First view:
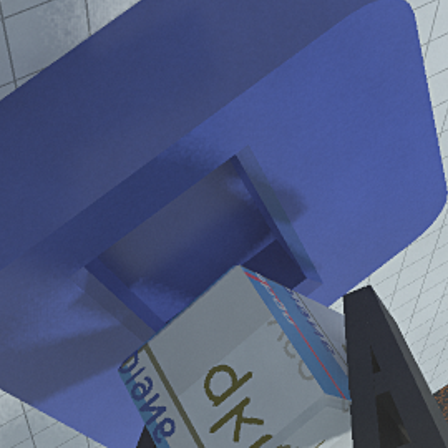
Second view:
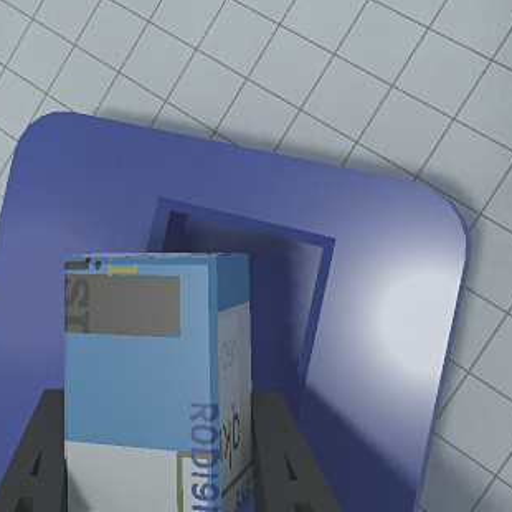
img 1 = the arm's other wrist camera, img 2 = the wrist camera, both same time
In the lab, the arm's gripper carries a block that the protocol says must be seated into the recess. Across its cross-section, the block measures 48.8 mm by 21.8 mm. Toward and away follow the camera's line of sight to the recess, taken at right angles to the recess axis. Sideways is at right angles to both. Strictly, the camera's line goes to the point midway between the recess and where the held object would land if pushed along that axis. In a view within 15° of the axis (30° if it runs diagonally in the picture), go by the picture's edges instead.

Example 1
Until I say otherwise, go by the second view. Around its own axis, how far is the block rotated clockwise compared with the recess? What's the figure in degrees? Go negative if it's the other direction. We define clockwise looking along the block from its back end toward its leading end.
-14

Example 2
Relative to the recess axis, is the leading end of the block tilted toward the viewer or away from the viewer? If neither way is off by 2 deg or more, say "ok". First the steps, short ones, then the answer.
If it were straight, the block would be seen about 21° from end-on
It's seen about 20° from end-on
Its back end leans 21 - 20 = 1° toward the viewer, so its leading end points away from the viewer
=> ok

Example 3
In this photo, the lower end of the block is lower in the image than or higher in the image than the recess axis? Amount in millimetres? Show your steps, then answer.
Leading end at (182, 413), recess at (206, 387)
Gap along the axis ≈ 12.4 mm
Pushed straight in, it lands at (206, 401)
Its miss has a component of 12.2 px toward the bottom of the picture
Scale that way ≈ 6.39 px/mm
Offset = 12.2 / 6.39 = 1.9 mm
=> lower, 1.9 mm

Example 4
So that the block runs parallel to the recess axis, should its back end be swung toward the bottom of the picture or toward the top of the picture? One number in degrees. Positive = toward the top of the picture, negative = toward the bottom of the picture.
2
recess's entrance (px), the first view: (216, 281)
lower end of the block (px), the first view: (253, 339)
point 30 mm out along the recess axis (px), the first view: (327, 441)
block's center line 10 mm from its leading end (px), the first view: (289, 396)
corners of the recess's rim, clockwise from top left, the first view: (86, 273), (240, 159), (313, 286), (197, 374)
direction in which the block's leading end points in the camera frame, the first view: [-0.48, -0.63, 0.61]
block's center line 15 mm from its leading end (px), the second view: (152, 434)
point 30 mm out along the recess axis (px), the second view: (142, 419)
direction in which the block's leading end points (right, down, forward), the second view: [0.39, 0.11, 0.92]
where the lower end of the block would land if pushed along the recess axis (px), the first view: (210, 278)
